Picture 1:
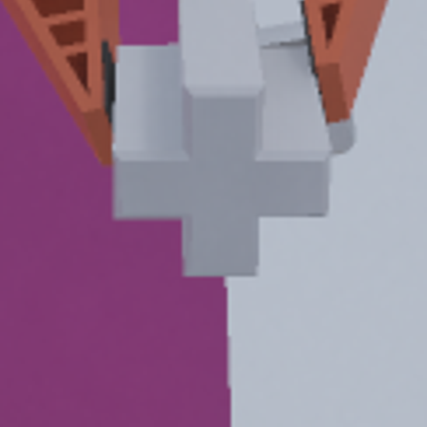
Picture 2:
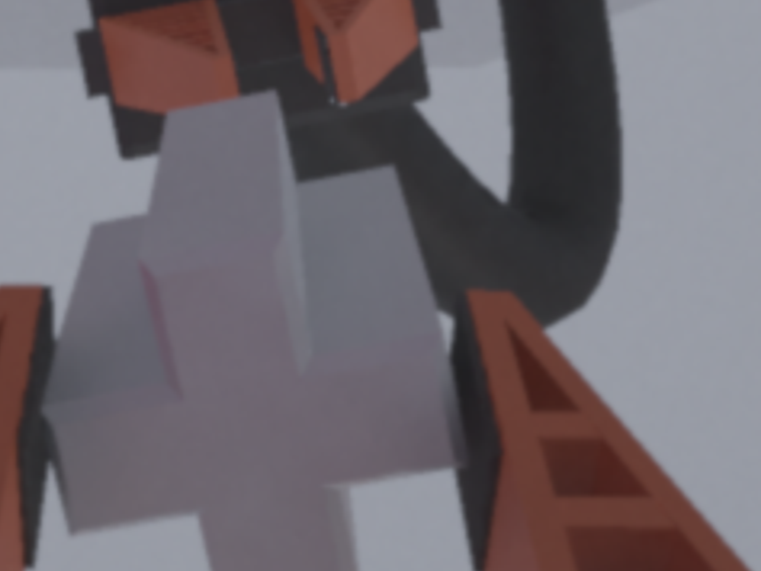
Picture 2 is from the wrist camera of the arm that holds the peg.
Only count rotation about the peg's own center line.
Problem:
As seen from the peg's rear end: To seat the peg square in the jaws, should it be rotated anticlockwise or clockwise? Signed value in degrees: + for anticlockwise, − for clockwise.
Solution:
-13.0
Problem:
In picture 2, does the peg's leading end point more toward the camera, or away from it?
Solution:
away
